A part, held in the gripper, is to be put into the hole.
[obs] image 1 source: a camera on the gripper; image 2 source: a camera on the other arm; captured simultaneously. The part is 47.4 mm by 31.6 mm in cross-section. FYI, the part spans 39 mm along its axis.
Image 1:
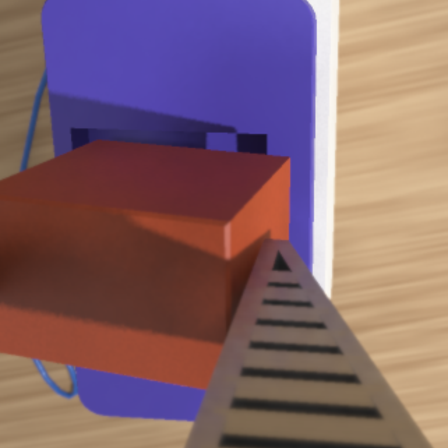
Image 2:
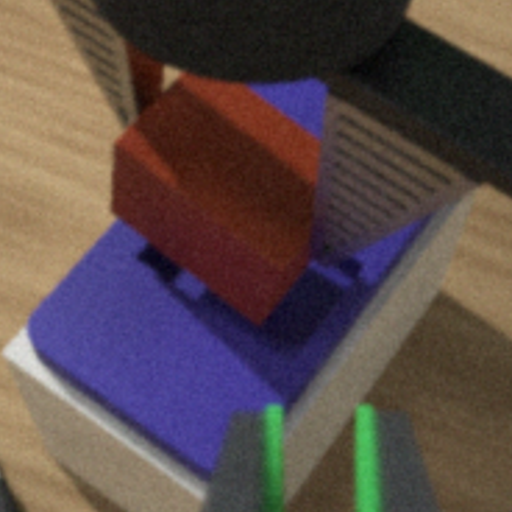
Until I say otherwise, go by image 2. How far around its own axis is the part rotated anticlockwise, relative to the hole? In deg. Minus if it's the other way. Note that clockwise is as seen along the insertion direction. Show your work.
Across its leading end, its midline runs from (151, 172) to (293, 279)
Matched to the hole, that would run from (151, 172) to (294, 278)
So it's rolled about 1° clockwise
Final answer: -1

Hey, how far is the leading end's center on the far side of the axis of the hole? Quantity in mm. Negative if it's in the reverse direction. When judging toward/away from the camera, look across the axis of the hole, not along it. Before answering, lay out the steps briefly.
Image 2: leading end at (222, 225), hole at (250, 261)
Image 1: leading end at (193, 211), hole at (170, 195)
Let g be the gap along the axis, d the offset away from image 2's camera, and s the offset to the right in image 2
s ≈ -7.4 mm
In image 2 it looks 8.9 mm out along the axis: 0.46 g + 0.89 d + 0.02 s = 8.9
In image 1 it looks 6.5 mm across the axis (right is positive): 0.97 d - 0.23 s = 6.5
Solving: g = 10.1 mm, d = 4.9 mm
Final answer: 4.9

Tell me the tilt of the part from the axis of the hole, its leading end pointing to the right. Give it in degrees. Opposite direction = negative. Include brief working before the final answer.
Leading end at (222, 225)
30 mm back along its center line: (236, 173)
If it were straight, that would be at (221, 162)
The difference has a component of 14.9 px to the right
At about 4.32 px/mm, that's 14.9 / 4.32 = 3.4 mm
Its tail end leans asin(3.4 / 30) = 7° that way, so its leading end points to the left
Final answer: -7

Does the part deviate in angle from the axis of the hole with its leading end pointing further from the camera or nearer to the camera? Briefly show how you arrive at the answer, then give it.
If it were straight, the part would be seen about 29° from end-on
It's seen about 24° from end-on
Its tail end leans 29 - 24 = 5° nearer to the camera, so its leading end points further from the camera
Final answer: further

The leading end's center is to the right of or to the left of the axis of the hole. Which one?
left

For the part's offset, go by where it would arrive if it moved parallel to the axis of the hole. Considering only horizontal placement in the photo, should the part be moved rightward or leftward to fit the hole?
It should be moved rightward.
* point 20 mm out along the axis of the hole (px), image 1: (142, 227)
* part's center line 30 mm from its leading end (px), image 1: (125, 270)
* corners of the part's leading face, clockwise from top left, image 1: (102, 141), (288, 158), (286, 281), (109, 257)
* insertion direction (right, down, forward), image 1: [0.06, -0.23, 0.97]
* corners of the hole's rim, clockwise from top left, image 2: (213, 168), (365, 265), (290, 363), (134, 257)
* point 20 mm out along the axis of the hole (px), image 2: (251, 224)
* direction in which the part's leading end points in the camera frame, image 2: [-0.16, 0.40, 0.90]
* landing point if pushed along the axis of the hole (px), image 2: (222, 244)
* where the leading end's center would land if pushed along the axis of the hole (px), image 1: (204, 195)
